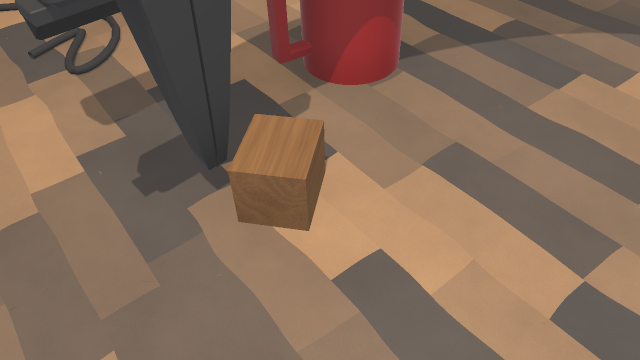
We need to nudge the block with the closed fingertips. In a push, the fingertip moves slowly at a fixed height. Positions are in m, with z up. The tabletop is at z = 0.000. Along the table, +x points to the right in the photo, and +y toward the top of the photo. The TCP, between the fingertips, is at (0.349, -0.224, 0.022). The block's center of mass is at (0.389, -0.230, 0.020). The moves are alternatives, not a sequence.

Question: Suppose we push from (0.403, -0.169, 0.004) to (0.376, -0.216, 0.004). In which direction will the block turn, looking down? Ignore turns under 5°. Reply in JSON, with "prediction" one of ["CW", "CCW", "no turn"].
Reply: {"prediction": "CCW"}

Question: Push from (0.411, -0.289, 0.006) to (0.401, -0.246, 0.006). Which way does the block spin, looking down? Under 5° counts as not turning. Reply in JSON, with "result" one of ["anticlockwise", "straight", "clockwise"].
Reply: {"result": "anticlockwise"}

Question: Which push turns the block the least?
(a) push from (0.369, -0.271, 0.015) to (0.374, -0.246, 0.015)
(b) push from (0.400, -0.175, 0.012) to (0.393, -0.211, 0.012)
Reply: (b)

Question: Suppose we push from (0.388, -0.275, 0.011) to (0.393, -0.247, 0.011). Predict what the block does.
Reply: It slides, and turns counterclockwise by about 15° (seen from above).

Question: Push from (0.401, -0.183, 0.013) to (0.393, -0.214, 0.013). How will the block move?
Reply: It slides along with almost no turn.

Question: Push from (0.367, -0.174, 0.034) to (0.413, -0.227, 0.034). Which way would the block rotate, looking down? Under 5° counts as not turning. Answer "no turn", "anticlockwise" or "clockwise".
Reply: clockwise

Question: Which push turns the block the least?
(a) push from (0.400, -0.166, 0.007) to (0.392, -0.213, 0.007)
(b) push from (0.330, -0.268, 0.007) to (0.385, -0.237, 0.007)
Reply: (a)

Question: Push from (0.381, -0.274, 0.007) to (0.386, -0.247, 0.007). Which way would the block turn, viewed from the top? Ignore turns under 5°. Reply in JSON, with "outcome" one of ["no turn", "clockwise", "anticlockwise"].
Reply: {"outcome": "no turn"}

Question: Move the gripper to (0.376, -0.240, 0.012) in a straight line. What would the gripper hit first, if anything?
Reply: The block

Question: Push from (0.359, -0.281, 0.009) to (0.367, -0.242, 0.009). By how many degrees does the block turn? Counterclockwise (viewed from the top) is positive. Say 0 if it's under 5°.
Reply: -27
